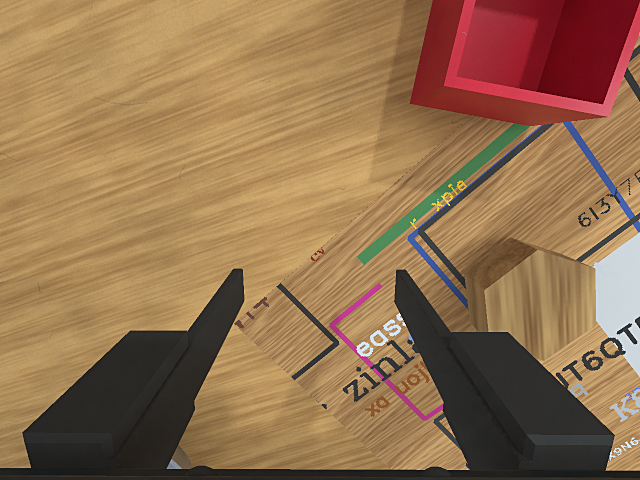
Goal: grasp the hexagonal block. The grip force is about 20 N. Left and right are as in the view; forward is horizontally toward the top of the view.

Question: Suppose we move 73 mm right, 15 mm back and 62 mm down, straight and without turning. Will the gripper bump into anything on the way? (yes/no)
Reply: yes

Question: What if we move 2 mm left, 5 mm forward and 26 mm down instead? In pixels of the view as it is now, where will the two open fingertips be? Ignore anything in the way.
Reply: [249, 255] and [380, 256]

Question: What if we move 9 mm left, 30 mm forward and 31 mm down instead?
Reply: [236, 206] and [367, 206]

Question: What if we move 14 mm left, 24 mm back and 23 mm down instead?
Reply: [229, 311] and [356, 312]

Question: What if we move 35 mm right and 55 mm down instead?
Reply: [323, 248] and [434, 249]

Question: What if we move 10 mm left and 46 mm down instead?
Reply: [243, 254] and [359, 254]
